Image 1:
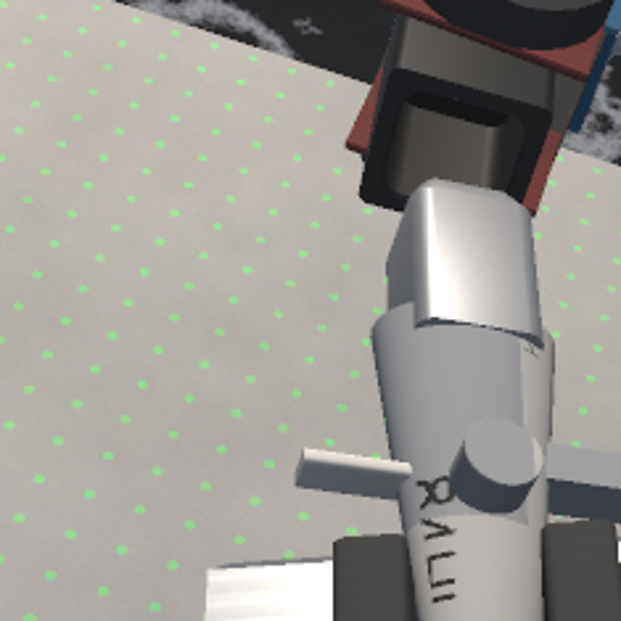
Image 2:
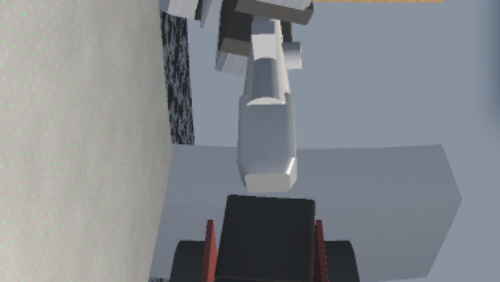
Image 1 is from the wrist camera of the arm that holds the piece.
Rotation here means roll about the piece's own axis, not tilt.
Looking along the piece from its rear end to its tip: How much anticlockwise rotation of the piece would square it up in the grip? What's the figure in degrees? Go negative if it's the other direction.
20
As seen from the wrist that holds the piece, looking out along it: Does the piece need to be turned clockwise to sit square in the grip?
No
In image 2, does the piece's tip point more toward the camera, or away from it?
Toward
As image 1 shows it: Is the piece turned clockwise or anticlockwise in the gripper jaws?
Clockwise
